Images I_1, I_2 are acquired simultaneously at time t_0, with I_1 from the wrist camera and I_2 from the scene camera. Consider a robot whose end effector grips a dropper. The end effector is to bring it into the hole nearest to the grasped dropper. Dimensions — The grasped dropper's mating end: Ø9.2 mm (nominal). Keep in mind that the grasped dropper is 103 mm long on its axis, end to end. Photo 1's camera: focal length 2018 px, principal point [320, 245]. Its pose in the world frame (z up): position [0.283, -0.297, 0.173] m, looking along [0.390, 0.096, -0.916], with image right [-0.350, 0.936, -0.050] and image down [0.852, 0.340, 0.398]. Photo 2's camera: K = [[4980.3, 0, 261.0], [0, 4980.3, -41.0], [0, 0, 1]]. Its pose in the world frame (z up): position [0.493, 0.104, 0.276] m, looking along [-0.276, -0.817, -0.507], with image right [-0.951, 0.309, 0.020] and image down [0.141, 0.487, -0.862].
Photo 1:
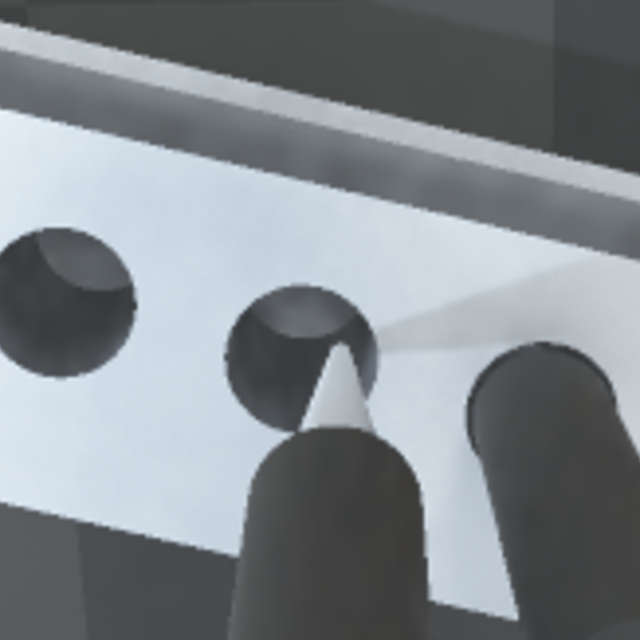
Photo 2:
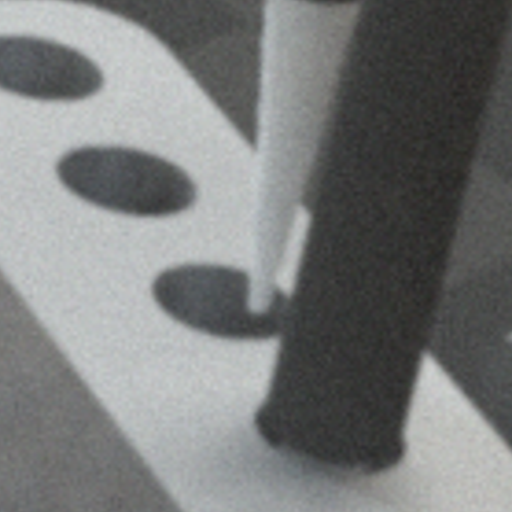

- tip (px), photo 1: [340, 353]
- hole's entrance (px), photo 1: [301, 360]
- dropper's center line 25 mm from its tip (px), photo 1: [337, 448]
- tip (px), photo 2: [258, 308]
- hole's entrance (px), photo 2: [225, 301]
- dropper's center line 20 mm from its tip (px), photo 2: [289, 128]
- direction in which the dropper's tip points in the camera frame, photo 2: [-0.15, 0.88, 0.44]
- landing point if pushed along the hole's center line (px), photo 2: [255, 318]
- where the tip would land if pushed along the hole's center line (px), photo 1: [340, 350]
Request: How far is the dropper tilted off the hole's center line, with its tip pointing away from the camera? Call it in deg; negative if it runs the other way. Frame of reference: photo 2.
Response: 2
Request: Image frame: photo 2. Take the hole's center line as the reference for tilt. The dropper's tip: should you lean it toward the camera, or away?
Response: toward
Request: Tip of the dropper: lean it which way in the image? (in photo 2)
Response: Left
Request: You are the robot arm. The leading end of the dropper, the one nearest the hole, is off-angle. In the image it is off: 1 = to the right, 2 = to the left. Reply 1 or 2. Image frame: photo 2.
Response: 1
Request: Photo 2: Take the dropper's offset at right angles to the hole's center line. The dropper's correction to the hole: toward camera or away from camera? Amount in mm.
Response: Away from camera, 1.9 mm.
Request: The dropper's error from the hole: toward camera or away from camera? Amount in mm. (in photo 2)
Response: Toward camera, 1.9 mm.
